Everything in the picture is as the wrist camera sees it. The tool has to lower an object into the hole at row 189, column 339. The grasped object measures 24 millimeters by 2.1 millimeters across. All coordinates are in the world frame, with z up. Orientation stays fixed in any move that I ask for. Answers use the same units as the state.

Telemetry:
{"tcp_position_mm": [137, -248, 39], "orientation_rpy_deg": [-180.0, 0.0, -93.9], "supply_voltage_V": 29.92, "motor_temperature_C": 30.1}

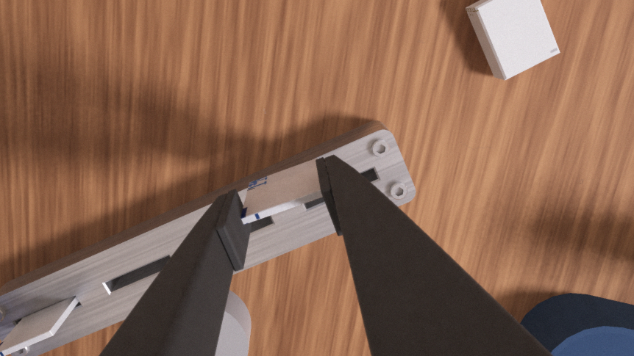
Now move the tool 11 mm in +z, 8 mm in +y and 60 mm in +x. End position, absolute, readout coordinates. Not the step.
[197, -240, 50]
